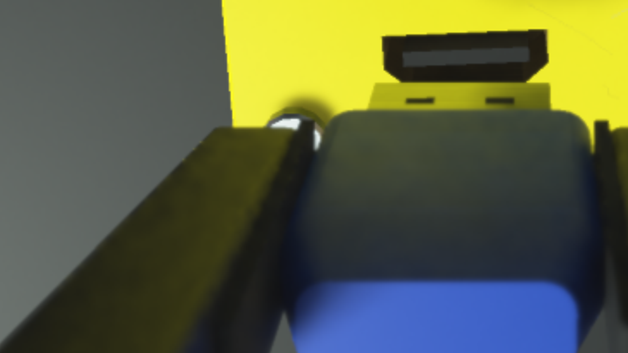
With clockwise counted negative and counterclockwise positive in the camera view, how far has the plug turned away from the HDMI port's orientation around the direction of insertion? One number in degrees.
-2°
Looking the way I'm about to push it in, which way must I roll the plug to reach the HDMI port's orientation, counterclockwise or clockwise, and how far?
Counterclockwise, 2°.
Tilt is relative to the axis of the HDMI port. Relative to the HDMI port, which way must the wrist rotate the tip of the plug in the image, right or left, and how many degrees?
Left, 2 degrees
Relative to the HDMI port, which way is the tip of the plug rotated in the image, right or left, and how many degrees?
Right, 2 degrees
